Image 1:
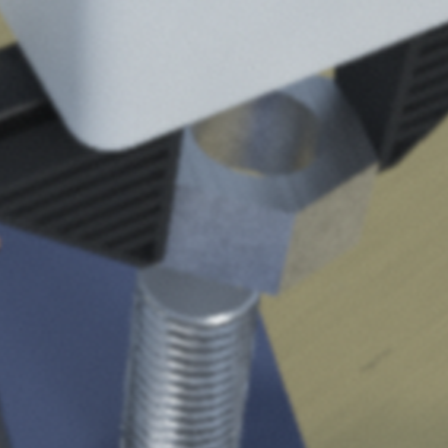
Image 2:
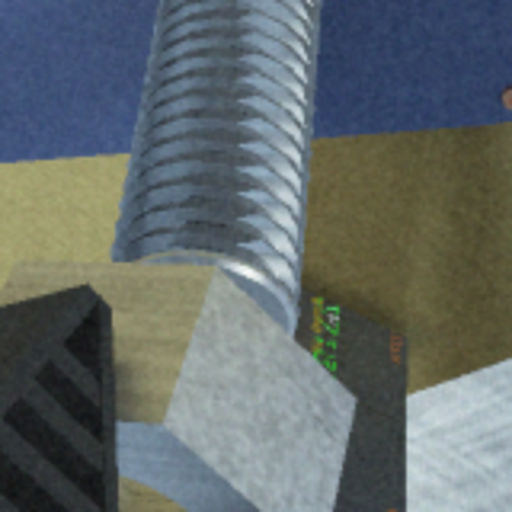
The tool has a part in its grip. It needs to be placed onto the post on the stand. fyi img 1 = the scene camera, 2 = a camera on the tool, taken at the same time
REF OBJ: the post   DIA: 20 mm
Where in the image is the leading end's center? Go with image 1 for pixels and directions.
(240, 213)
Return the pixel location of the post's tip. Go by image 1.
(200, 272)
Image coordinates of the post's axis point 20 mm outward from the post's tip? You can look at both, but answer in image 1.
(210, 190)
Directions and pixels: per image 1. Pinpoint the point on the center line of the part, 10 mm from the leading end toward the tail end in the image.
(250, 165)
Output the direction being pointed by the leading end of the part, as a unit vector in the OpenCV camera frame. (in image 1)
[-0.07, 0.71, 0.70]
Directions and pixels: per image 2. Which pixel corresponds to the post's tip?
(198, 320)
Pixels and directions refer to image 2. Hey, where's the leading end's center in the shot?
(158, 384)
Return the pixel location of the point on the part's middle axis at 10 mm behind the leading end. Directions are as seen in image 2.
(127, 472)
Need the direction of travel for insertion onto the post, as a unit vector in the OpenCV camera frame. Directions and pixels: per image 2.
[0.15, -0.71, 0.68]
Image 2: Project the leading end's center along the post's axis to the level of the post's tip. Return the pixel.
(173, 285)
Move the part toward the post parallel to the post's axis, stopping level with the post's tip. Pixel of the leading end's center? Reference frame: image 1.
(233, 260)
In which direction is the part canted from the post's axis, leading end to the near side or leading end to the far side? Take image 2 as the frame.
far side
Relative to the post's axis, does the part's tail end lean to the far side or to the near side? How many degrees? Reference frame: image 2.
3.4 degrees to the near side
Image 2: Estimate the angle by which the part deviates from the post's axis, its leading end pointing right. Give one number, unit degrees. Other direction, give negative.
8.4
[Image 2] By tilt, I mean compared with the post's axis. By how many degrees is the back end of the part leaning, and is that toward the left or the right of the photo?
8.4°, toward the left.
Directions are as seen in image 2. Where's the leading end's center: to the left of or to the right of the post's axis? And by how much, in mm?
2.9 mm left
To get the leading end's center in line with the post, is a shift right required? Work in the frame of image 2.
yes
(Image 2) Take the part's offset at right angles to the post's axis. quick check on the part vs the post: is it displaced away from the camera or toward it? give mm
toward the camera, 5.0 mm
